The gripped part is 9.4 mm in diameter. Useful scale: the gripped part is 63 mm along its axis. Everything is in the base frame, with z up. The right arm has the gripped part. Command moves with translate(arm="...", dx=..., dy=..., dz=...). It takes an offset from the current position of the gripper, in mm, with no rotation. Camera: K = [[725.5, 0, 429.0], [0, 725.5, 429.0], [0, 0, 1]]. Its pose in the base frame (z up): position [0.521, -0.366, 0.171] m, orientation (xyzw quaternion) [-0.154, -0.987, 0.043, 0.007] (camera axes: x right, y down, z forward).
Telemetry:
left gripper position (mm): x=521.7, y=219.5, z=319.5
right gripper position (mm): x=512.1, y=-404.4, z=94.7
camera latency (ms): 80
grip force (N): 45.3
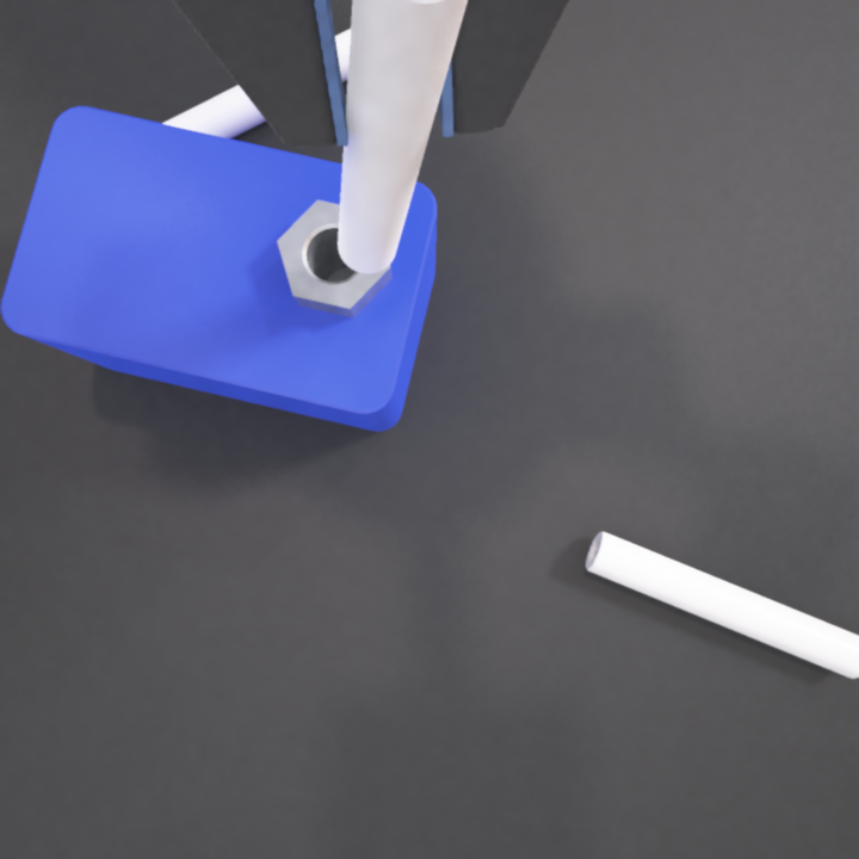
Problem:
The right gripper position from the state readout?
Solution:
x=512.1, y=-404.4, z=94.7
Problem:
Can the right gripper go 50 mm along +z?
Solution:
translate(arm="right", dx=0.0, dy=0.0, dz=50.0)
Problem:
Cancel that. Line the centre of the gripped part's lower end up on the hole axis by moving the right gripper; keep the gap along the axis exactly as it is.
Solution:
translate(arm="right", dx=5.9, dy=-4.6, dz=0.0)
